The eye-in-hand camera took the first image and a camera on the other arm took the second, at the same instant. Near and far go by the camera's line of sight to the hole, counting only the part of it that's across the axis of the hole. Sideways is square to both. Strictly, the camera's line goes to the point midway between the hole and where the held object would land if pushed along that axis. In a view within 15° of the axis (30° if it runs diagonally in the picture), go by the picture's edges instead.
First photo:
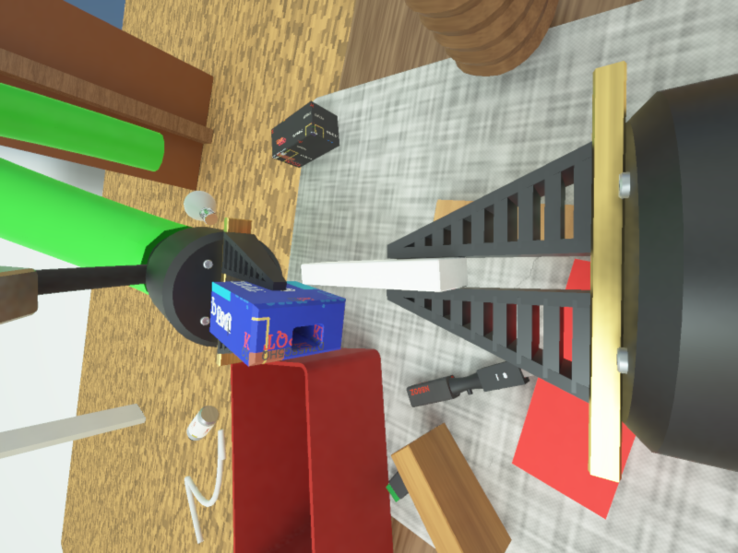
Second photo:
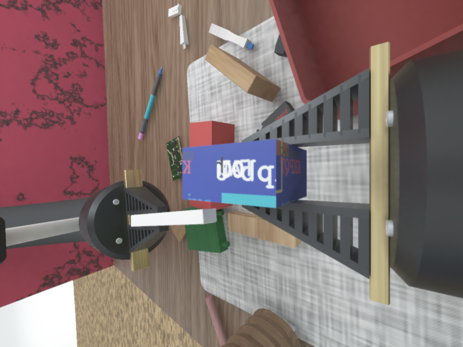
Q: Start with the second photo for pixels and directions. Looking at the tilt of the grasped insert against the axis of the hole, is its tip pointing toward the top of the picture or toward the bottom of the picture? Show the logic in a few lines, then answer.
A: Tip at (210, 215)
50 mm back along its center line: (155, 219)
If it were straight, that would be at (156, 208)
The difference has a component of 10.8 px toward the bottom of the picture
At about 1.39 px/mm, that's 10.8 / 1.39 = 7.8 mm
Its back end leans asin(7.8 / 50) = 9° that way, so its tip points toward the top of the picture
=> Up
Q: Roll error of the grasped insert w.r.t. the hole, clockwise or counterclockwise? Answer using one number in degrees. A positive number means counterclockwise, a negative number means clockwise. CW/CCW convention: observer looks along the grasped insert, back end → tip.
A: 6
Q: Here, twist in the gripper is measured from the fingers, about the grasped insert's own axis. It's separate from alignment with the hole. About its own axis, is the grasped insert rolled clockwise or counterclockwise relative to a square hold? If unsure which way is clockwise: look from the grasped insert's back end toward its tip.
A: Counterclockwise
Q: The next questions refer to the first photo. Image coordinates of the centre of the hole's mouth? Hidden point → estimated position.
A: (308, 337)
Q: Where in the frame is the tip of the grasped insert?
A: (315, 272)
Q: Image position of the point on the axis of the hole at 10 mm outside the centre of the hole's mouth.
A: (320, 344)
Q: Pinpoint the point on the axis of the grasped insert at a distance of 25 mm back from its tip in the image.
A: (350, 272)
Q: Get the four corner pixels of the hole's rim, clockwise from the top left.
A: (293, 327), (323, 324), (321, 345), (291, 350)
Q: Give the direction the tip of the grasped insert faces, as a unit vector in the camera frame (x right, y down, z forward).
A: [-0.65, -0.01, 0.76]
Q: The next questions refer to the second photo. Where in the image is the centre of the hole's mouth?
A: (211, 167)
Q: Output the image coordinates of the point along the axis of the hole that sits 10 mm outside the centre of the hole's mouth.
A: (199, 168)
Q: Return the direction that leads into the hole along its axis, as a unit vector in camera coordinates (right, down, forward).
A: [0.84, 0.00, -0.55]
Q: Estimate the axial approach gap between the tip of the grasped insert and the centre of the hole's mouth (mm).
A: 1.1
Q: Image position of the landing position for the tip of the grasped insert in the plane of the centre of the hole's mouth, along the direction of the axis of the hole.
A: (211, 216)
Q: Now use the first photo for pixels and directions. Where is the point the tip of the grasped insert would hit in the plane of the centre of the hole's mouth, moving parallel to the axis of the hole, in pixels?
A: (313, 272)
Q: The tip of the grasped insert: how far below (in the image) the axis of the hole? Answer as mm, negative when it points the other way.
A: -26.7
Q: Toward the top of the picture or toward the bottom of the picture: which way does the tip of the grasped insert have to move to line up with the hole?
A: Down
